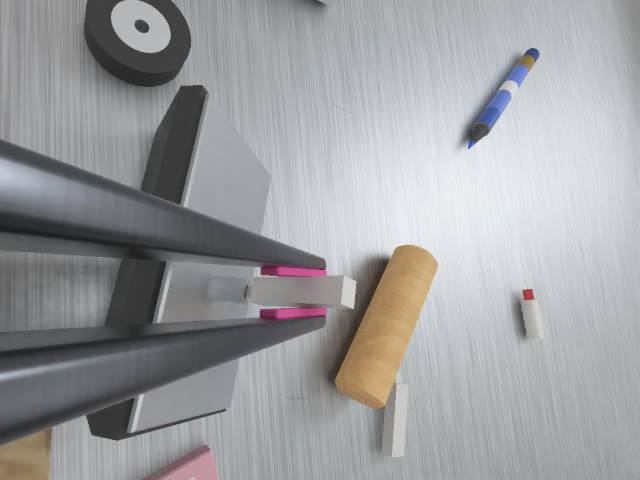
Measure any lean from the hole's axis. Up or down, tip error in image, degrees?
Down 4°

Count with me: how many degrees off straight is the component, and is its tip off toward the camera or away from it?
21 degrees, away from the camera.
